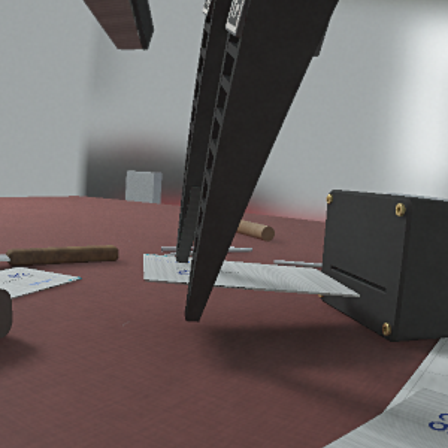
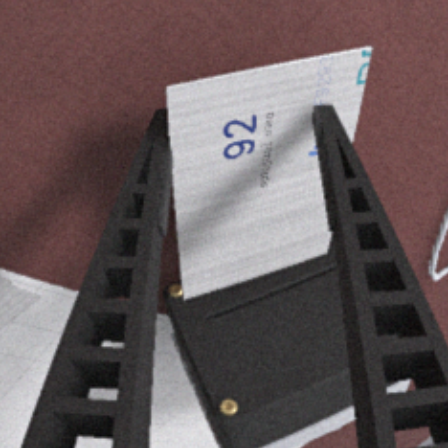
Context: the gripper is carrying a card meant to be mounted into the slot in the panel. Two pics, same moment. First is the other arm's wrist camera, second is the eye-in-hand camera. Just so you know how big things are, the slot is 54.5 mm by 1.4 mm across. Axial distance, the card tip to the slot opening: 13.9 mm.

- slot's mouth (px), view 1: (355,278)
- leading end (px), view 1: (335,281)
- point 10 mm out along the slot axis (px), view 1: (337,278)
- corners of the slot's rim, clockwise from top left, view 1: (332,266), (384,289), (383,292), (331,269)
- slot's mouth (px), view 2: (274,291)
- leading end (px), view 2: (257,275)
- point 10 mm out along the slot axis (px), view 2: (274,276)
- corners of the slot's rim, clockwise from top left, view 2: (207,315), (336,264), (337,267), (209,318)
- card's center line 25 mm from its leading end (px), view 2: (262,230)
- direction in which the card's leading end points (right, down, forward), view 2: [-0.05, 0.77, 0.64]
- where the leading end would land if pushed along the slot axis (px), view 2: (259,297)
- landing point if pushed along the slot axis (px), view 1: (361,281)
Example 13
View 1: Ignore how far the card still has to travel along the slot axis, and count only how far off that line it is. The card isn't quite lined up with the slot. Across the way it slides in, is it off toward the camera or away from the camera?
toward
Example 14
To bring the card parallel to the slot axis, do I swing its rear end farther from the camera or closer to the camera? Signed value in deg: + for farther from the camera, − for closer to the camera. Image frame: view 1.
-3
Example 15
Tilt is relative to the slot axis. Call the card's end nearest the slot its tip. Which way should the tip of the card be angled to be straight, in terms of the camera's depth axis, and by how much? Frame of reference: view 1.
Away from the camera, 3°
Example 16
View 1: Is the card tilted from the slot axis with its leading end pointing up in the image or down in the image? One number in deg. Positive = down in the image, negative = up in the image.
4
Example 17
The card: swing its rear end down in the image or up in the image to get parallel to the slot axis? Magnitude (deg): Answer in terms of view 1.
4° down
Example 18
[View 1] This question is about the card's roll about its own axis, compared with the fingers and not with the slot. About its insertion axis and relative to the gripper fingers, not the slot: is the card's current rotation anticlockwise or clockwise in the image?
anticlockwise
